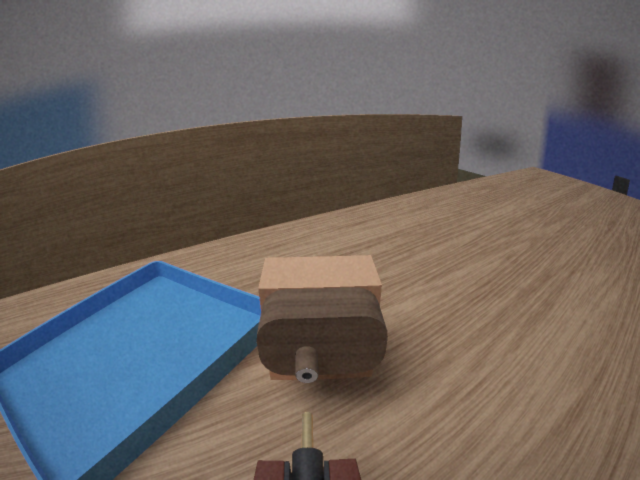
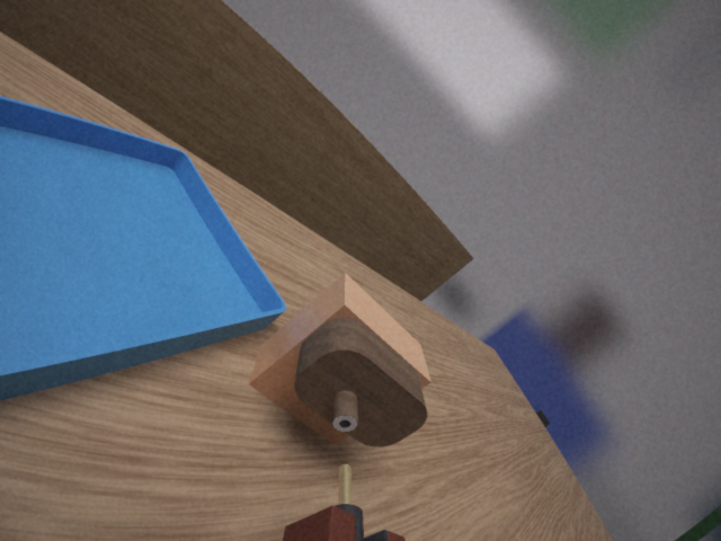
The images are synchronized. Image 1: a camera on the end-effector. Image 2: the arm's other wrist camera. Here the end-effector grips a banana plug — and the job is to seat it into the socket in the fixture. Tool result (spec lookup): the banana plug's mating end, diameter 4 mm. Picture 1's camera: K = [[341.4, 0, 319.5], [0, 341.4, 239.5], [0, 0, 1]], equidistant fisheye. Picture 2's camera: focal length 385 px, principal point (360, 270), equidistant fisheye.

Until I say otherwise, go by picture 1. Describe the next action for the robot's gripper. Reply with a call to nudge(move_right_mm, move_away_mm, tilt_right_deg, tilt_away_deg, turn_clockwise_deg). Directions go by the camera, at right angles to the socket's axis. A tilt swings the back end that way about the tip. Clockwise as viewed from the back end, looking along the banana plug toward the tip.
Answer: nudge(0.0, 0.0, 0, 0, 0)
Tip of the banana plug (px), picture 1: (307, 413)
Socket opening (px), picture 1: (306, 375)
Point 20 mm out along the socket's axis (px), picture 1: (307, 414)
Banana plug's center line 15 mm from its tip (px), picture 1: (307, 447)
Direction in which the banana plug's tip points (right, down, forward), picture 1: [-0.03, -0.41, 0.91]
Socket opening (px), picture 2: (344, 423)
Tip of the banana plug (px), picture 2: (345, 466)
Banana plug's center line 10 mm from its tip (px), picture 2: (345, 491)
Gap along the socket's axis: 19.9 mm
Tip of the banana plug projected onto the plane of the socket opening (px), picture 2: (344, 423)
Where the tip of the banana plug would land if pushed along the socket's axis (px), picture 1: (306, 375)

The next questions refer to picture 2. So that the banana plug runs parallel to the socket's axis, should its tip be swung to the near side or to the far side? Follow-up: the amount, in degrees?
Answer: 0°
